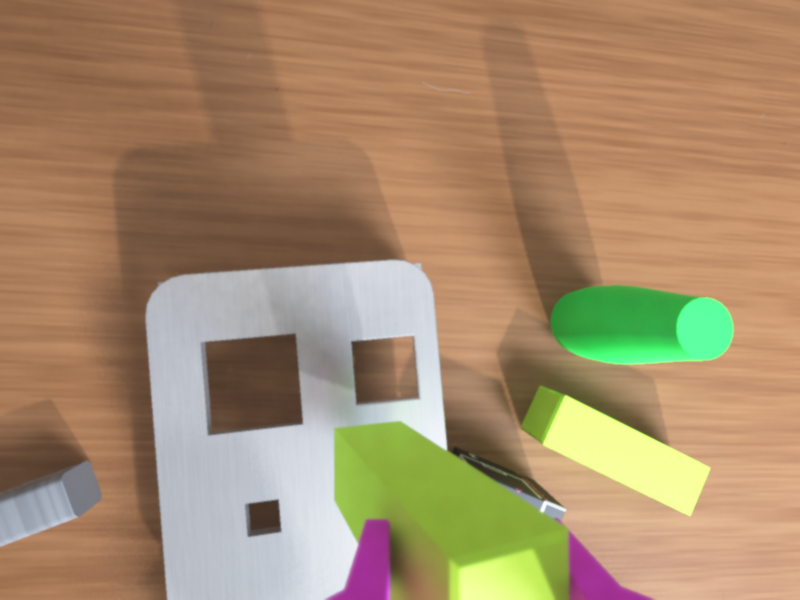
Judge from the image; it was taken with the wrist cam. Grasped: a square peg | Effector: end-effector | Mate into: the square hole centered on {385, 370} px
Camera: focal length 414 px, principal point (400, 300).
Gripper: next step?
Tilt the square peg's rear end 15° left, pivoting on its tip. Twist it 5° counterclockwise, as seen from its rear end. Shift the square peg 8.3 mm right and 28.5 mm up in the image. Then guide it straight in.
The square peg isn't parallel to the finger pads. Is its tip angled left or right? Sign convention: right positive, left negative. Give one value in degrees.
-22
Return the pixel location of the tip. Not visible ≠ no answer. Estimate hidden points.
(367, 458)
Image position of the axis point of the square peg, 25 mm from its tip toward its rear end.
(392, 484)
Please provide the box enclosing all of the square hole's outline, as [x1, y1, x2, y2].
[350, 335, 419, 405]
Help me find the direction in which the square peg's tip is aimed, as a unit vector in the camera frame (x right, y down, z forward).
[-0.37, 0.03, 0.93]
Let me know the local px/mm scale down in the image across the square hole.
2.4
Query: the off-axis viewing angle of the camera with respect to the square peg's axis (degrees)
26
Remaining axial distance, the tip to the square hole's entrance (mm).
Hard to tell from nearly end-on: roughly 12 to 30 mm. A look from the side would help.
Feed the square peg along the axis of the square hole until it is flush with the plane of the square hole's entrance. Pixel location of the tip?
(365, 440)
